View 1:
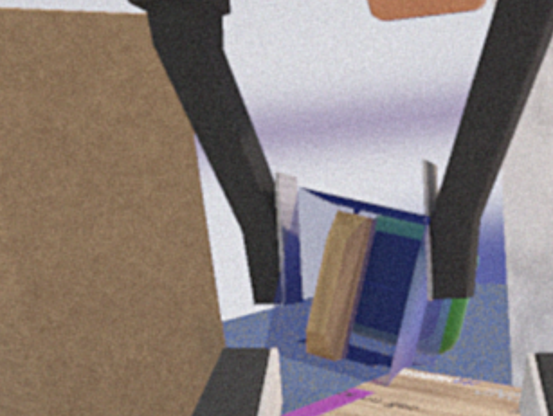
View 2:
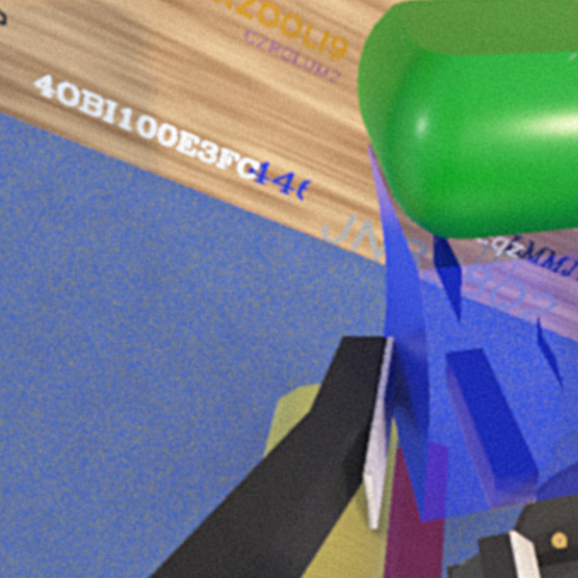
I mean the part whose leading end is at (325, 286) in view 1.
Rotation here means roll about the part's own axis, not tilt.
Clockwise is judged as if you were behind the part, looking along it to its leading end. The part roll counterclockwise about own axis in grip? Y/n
Yes

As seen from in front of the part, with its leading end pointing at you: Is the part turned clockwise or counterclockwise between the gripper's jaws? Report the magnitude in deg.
16° clockwise

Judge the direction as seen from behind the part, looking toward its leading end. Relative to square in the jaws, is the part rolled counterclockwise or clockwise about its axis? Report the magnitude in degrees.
16° counterclockwise
